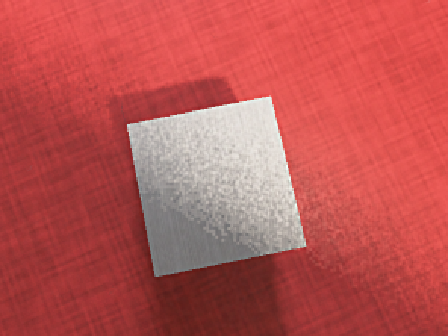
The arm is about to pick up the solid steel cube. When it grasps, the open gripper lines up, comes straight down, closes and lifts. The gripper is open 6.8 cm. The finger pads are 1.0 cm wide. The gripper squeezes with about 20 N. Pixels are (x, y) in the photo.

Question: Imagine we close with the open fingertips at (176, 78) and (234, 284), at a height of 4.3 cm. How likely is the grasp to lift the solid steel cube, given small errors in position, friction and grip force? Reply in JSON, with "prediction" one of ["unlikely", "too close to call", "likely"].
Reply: {"prediction": "likely"}
